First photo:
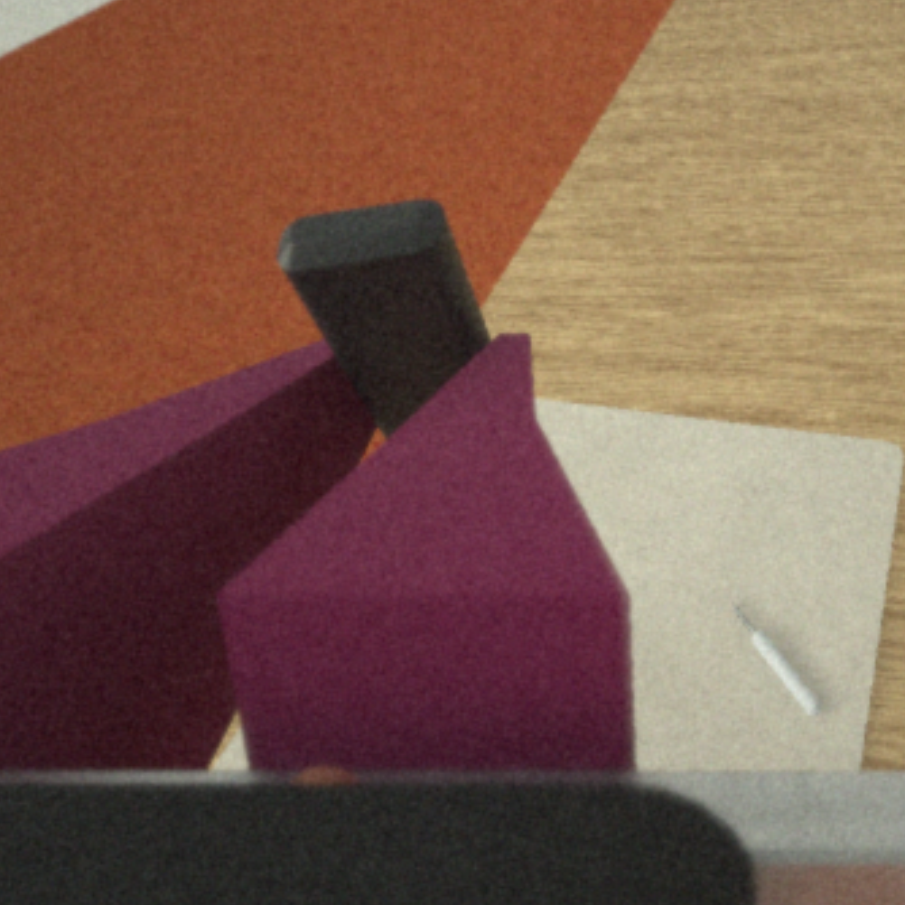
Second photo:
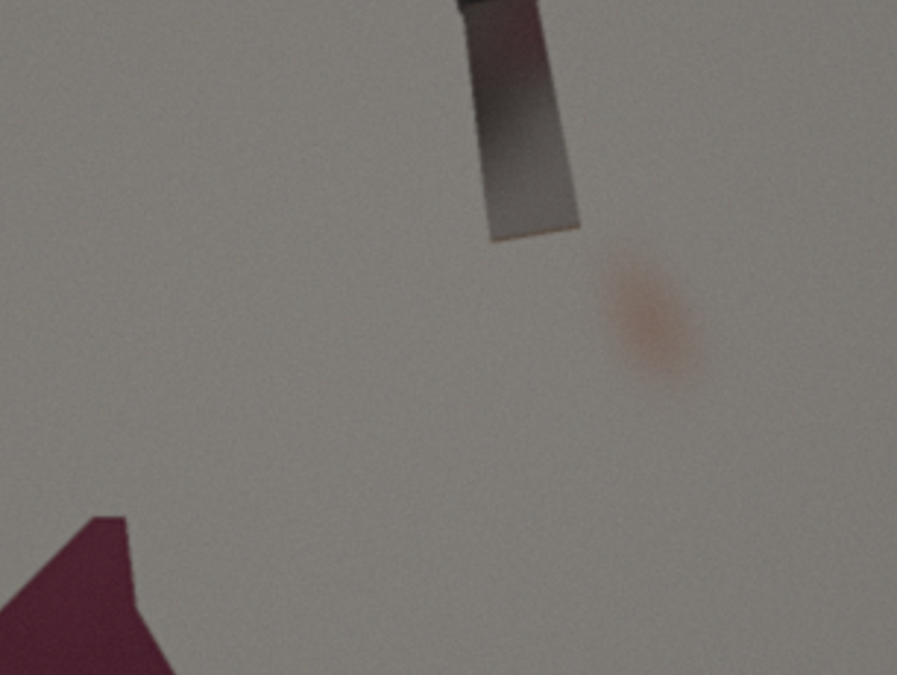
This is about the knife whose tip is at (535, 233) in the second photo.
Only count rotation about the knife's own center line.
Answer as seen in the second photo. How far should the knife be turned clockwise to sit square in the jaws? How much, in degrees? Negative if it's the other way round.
-12
